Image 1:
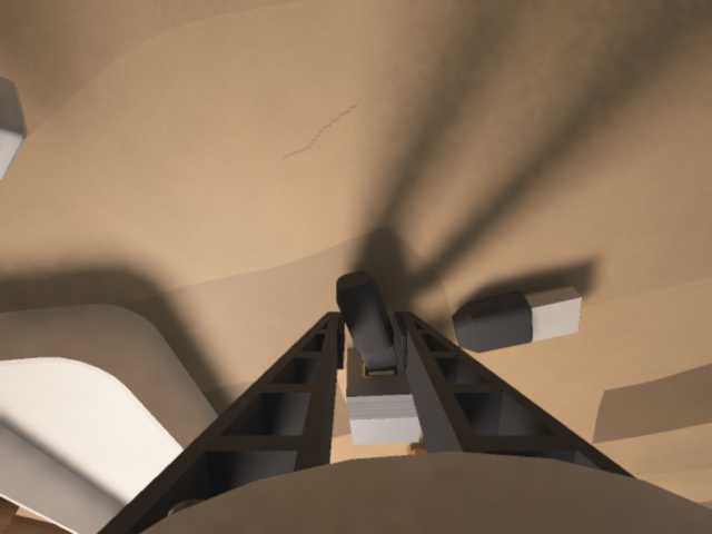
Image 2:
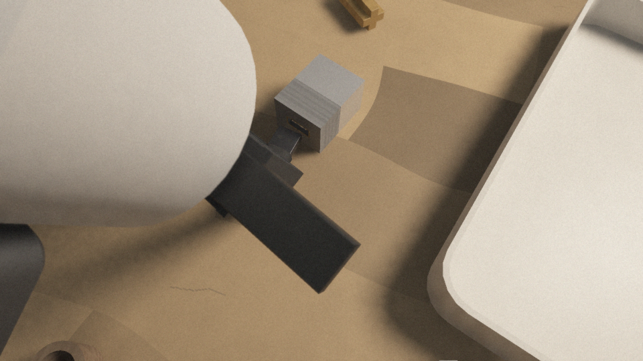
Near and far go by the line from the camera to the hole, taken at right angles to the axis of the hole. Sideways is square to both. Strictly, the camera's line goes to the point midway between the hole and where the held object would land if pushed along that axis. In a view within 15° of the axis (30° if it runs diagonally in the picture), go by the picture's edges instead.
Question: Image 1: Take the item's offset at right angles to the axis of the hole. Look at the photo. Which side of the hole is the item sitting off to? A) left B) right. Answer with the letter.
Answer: B

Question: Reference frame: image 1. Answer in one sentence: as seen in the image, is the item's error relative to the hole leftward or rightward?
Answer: Its error is rightward.

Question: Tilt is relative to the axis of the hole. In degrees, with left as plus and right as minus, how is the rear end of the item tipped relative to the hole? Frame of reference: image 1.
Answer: +12°

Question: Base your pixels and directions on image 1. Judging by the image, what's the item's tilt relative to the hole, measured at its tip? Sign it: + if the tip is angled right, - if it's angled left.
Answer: 12°
